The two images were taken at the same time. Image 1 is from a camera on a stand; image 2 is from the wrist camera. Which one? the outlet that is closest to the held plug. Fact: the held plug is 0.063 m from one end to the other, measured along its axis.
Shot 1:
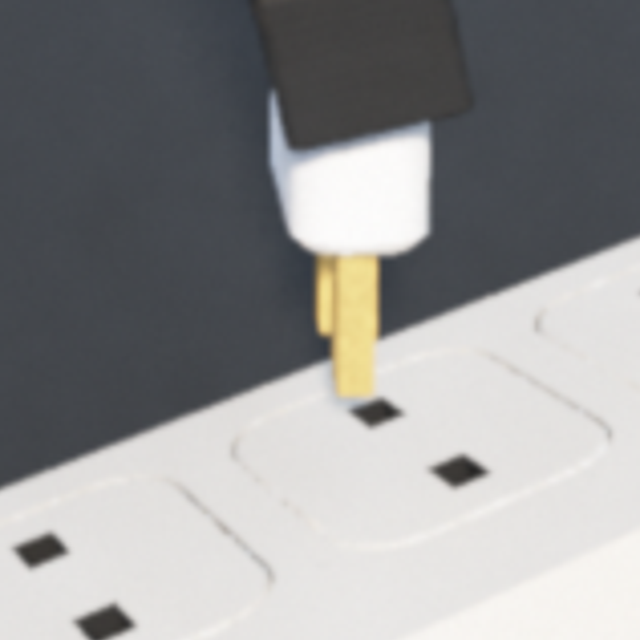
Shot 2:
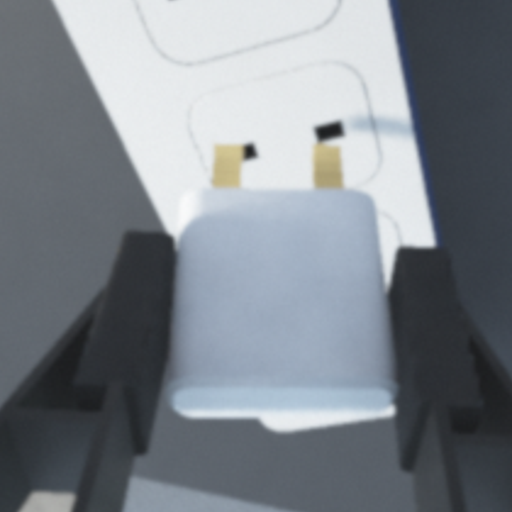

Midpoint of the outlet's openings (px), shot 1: [416, 440]
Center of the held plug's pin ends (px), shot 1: [343, 357]
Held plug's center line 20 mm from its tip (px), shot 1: [345, 186]
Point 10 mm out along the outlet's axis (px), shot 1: [398, 364]
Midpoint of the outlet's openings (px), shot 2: [285, 142]
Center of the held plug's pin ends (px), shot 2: [276, 148]
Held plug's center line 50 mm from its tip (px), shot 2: [281, 339]
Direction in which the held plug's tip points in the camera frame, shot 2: [-0.01, -0.82, 0.57]
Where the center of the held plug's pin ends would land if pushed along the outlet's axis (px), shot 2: [279, 120]
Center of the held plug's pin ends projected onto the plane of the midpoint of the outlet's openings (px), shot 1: [368, 459]

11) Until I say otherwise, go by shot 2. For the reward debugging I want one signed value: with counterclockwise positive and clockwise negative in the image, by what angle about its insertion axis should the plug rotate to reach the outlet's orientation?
19°

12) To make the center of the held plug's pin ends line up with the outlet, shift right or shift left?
Right

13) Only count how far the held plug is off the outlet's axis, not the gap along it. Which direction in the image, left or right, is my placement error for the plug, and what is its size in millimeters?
Left, 1.9 mm

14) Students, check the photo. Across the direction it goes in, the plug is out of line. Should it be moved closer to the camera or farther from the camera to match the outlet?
Farther

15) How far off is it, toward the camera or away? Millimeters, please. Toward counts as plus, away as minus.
+5.8 mm

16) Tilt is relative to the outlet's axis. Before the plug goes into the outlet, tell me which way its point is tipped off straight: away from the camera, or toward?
Toward

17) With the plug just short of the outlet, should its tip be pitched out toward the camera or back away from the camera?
Back away from the camera

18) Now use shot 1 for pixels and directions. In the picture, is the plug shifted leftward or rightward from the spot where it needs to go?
It's shifted leftward.
